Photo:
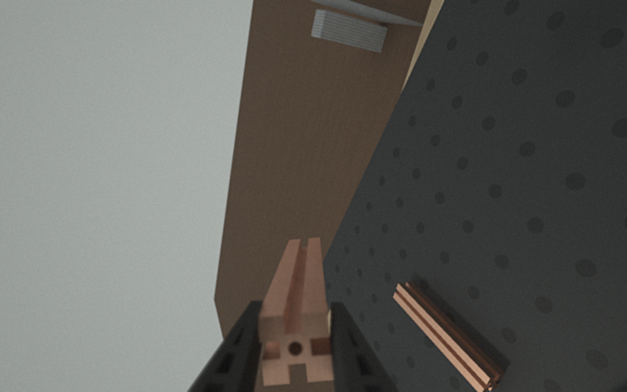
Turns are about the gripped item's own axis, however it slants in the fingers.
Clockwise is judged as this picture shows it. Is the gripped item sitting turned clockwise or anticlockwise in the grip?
Anticlockwise
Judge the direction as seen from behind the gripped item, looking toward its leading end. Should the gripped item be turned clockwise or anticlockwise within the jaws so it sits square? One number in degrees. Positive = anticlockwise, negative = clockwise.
-7
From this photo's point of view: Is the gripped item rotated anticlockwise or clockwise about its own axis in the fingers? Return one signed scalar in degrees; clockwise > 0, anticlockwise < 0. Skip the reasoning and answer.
-7
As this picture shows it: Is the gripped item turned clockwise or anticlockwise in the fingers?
Anticlockwise
